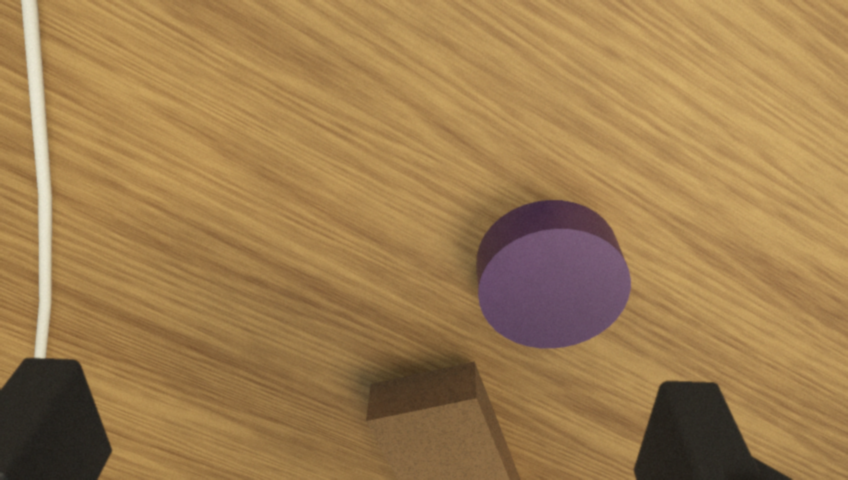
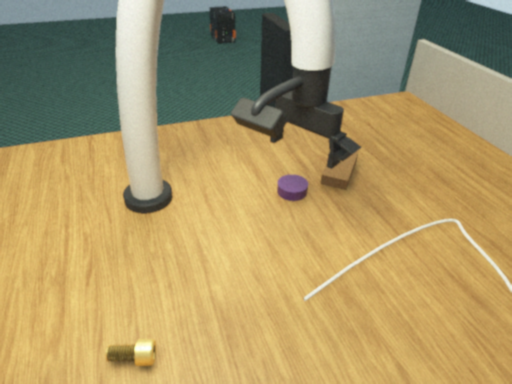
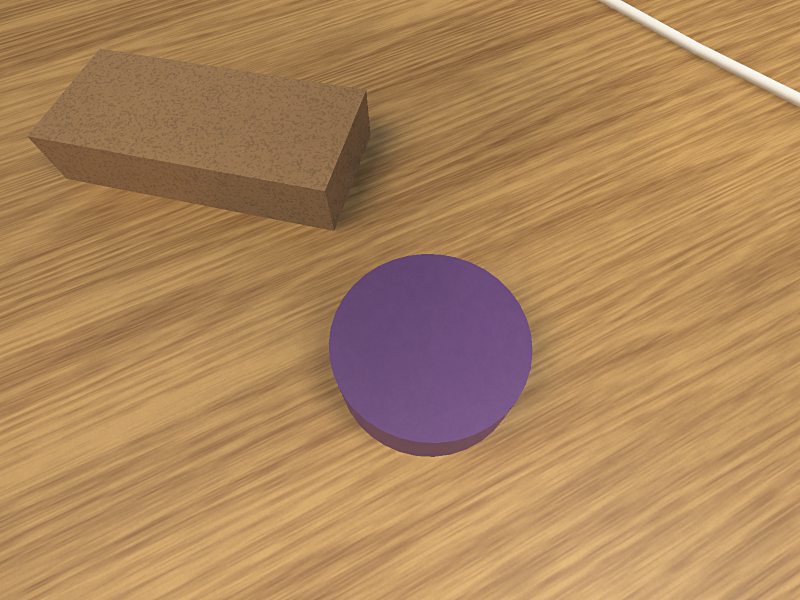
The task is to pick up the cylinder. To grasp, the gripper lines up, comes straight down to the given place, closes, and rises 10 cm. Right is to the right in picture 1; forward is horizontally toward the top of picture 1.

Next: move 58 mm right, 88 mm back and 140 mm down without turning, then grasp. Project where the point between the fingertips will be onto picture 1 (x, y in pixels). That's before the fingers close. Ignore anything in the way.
(544, 307)

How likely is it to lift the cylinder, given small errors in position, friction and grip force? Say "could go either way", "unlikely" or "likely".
likely

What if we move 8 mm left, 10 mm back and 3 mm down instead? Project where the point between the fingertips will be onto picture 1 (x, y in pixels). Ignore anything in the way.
(332, 440)

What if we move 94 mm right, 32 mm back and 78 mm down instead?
(707, 298)

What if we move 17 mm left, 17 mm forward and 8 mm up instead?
(249, 382)

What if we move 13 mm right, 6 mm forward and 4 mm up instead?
(443, 415)

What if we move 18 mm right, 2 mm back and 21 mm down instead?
(465, 349)

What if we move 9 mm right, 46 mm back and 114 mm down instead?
(431, 261)

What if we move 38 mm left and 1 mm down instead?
(164, 407)
